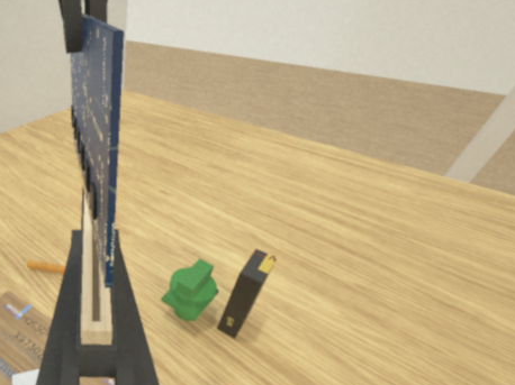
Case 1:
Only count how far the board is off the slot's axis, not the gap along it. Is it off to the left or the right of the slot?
left
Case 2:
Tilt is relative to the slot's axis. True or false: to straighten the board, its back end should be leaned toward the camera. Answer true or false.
true
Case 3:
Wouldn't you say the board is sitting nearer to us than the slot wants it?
Yes
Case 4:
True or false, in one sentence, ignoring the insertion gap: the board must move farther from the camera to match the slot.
True, it must move farther from the camera.
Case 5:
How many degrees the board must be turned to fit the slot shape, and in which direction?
7° clockwise
